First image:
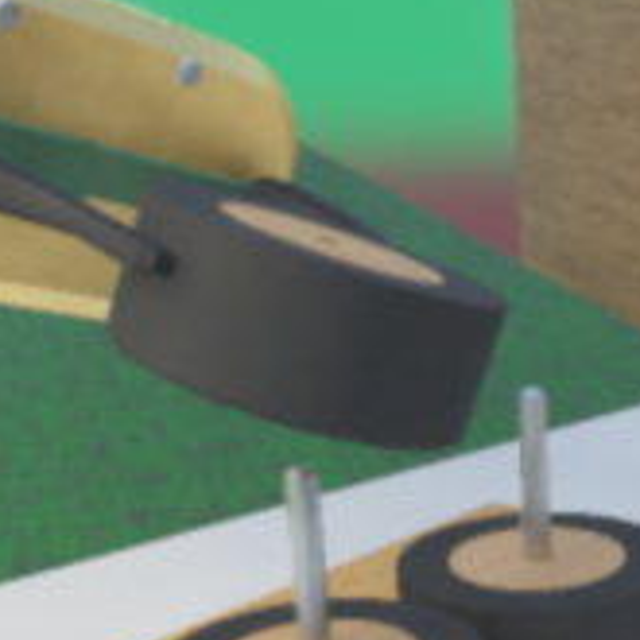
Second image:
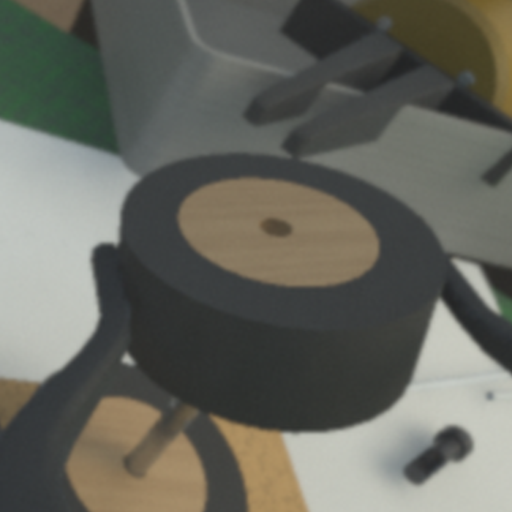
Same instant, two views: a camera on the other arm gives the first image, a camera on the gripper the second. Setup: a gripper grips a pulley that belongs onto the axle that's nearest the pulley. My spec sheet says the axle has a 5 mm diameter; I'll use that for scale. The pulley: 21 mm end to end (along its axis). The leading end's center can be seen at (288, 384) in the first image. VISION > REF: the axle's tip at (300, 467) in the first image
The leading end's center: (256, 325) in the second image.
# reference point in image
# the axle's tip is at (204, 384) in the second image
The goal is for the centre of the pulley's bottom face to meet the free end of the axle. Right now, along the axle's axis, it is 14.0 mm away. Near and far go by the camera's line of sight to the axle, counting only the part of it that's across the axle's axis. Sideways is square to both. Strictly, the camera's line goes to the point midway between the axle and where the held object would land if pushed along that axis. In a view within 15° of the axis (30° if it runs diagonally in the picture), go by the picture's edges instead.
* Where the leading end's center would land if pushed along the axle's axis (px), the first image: (296, 479)
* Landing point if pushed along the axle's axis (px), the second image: (219, 368)
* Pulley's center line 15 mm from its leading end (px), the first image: (320, 284)
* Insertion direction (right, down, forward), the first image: [0.02, 0.95, 0.30]
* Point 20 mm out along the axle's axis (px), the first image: (289, 334)
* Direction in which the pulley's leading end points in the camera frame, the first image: [-0.34, 0.92, 0.19]

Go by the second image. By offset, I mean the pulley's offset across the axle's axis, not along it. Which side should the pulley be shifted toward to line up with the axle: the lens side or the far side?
the lens side

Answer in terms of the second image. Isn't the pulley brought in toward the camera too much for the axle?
No

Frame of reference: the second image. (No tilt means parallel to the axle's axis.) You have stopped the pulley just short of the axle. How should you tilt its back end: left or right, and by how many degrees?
Right, 21°

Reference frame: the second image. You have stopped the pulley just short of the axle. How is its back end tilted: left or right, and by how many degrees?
Left, 21°
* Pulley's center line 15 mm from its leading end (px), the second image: (270, 257)

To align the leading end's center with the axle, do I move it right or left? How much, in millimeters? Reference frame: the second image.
0.3 mm left

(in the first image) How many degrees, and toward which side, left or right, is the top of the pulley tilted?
21 degrees, right
